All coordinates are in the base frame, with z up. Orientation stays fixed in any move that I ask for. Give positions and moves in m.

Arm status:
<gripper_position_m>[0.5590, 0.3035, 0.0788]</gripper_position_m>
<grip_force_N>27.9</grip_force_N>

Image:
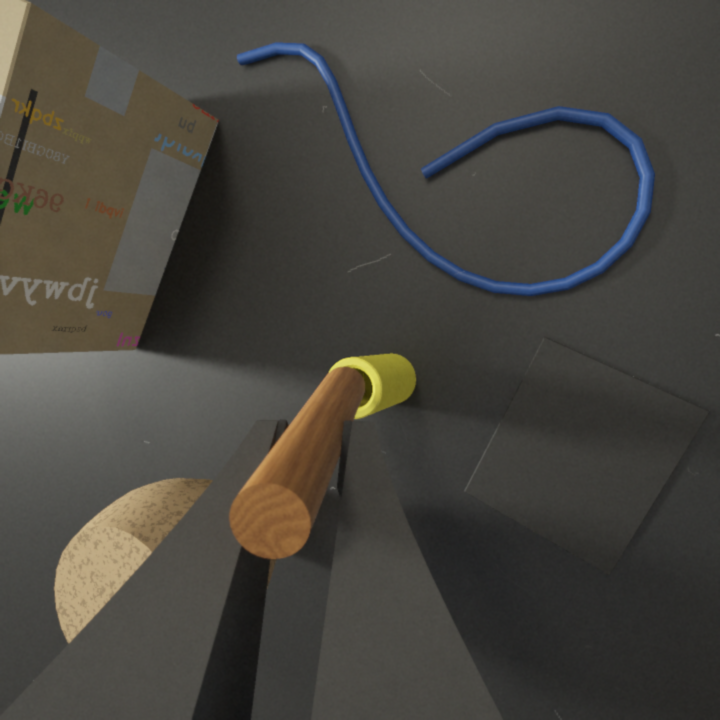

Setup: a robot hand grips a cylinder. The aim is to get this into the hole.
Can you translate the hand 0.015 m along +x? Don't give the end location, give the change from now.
[0.0150, 0.0000, 0.0000]
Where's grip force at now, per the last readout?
27.9 N
